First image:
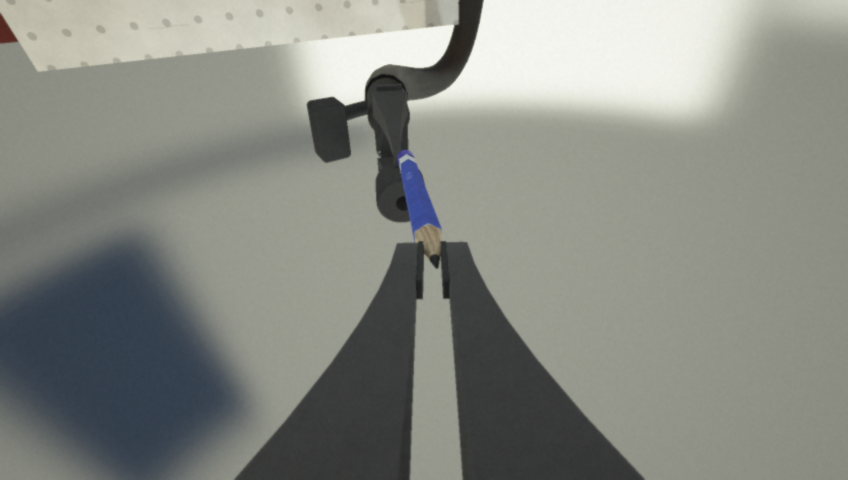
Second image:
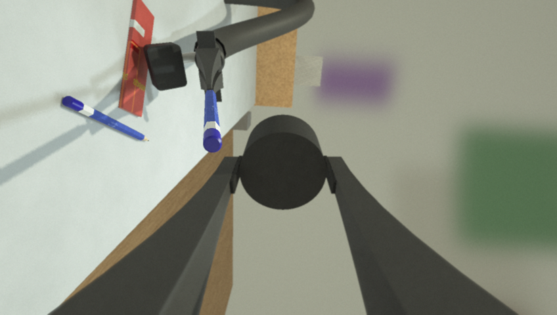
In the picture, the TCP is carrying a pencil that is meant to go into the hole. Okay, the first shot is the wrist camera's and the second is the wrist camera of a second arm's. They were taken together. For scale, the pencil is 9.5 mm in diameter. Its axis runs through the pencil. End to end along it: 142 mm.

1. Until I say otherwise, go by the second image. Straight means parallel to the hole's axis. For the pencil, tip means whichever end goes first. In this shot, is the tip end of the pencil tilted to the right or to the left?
It's tilted to the right.
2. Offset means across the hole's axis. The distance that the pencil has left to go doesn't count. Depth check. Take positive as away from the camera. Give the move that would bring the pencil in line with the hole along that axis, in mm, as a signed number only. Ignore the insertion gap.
-13.2
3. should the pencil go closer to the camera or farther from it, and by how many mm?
closer to the camera, 13.2 mm
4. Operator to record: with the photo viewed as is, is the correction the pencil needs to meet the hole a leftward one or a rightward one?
Rightward
